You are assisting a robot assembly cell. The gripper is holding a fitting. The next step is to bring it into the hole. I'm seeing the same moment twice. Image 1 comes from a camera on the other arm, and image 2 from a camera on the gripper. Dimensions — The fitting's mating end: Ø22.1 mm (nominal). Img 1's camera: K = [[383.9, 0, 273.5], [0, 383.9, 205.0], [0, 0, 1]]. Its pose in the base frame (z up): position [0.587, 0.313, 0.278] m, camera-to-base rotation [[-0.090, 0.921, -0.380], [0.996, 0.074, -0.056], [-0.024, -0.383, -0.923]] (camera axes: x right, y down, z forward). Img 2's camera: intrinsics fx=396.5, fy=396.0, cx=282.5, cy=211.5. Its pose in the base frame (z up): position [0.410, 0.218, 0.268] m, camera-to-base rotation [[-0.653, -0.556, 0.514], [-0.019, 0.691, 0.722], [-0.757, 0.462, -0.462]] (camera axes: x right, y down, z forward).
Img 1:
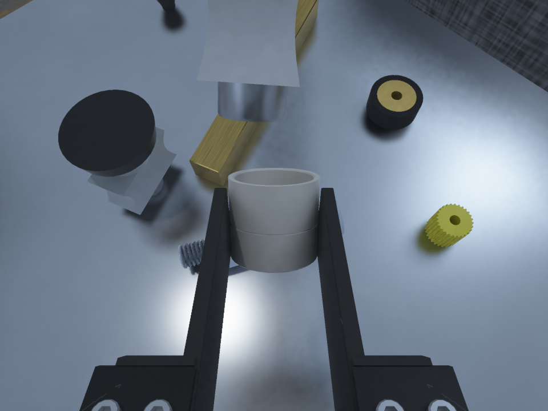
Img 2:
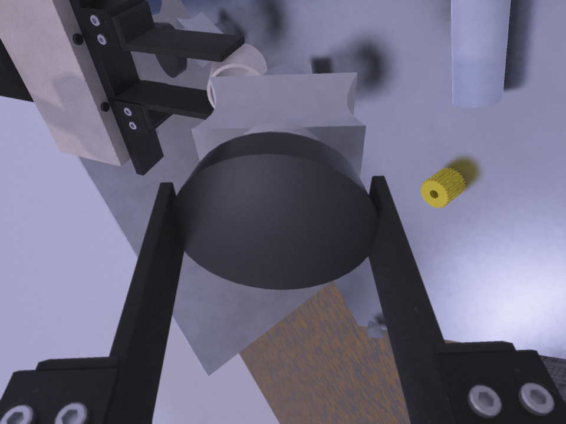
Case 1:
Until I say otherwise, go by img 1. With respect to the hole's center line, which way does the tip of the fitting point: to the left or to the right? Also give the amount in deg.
4° left
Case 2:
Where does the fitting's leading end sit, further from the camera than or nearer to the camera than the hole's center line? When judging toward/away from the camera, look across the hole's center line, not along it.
further
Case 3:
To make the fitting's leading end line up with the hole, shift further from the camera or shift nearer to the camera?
nearer
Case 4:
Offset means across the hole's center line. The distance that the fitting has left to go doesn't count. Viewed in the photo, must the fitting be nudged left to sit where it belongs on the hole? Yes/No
No
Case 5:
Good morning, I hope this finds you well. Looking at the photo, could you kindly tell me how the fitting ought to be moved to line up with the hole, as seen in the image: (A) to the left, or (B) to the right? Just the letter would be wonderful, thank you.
B
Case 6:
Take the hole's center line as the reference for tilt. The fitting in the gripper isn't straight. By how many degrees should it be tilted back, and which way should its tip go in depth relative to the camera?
5°, tip toward the camera
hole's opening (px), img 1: [273, 176]
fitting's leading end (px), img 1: [252, 116]
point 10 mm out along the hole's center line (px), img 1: [273, 140]
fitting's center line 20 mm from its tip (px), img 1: [254, 50]
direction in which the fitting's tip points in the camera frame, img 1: [-0.06, 0.93, 0.36]
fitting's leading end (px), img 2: [285, 90]
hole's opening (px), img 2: [237, 93]
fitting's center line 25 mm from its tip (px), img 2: [282, 128]
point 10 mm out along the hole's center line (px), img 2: [236, 104]
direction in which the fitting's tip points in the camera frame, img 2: [0.05, -0.73, 0.68]
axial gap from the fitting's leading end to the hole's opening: 15.3 mm
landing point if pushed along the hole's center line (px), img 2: [284, 73]
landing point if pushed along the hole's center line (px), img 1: [252, 163]
